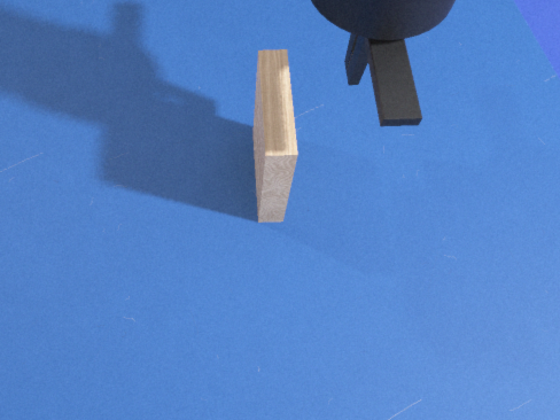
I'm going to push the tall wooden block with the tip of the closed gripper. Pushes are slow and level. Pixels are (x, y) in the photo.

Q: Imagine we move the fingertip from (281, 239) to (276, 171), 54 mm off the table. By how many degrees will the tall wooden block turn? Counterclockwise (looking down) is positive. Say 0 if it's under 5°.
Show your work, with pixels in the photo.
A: In the photo, it goes mostly up.
The center of mass is at (271, 142). Projected to the push's height, it's at (272, 131).
The push's line passes through the center of mass.
Pushing up, through the center of mass, slides it with almost no turn.
Answer: 0
